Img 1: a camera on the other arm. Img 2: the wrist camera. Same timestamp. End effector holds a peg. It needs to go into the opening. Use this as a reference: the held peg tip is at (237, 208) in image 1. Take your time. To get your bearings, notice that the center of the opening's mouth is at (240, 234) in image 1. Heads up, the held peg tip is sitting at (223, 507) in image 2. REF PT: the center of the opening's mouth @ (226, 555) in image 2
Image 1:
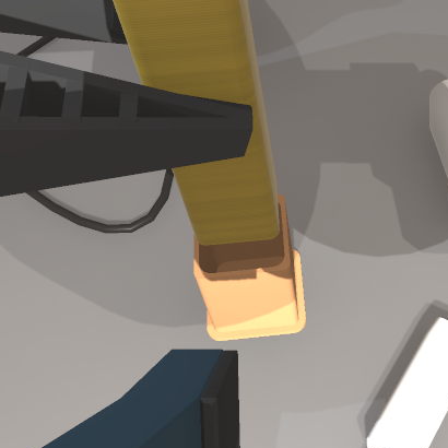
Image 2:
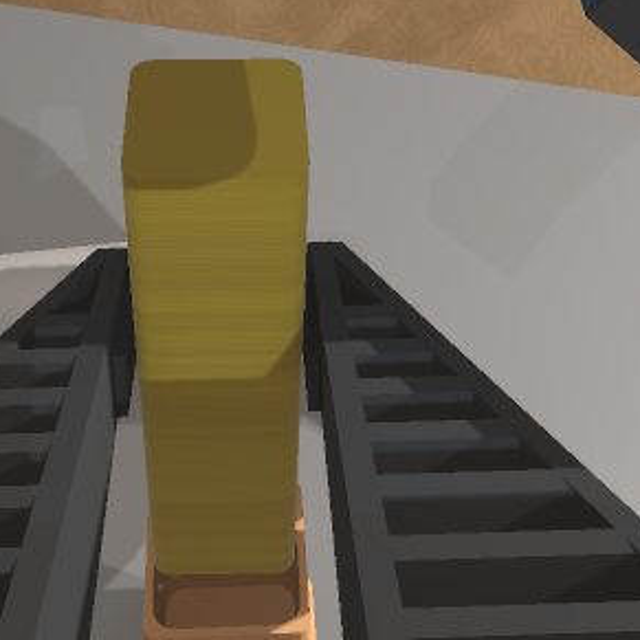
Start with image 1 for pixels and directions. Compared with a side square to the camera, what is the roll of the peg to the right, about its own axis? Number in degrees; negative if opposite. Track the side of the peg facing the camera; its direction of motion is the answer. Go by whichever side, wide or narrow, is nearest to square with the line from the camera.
-10
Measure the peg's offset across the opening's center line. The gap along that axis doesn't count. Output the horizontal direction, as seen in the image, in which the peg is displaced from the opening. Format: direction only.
right
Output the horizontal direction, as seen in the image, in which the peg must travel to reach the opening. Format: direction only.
left
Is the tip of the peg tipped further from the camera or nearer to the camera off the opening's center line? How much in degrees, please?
1 degree further
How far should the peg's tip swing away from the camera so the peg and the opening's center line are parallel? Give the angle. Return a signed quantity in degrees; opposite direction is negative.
-1
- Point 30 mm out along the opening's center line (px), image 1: (222, 158)
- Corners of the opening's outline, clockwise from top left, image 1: (198, 205), (280, 197), (285, 265), (198, 274)
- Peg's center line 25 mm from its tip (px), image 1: (220, 141)
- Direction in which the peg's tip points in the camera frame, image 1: [0.03, 0.52, 0.85]
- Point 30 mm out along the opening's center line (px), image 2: (219, 434)
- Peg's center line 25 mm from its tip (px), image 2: (221, 400)
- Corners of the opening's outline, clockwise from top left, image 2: (156, 492), (293, 487), (302, 623), (151, 630)
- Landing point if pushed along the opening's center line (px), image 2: (226, 550)
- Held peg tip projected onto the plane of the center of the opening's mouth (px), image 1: (243, 234)
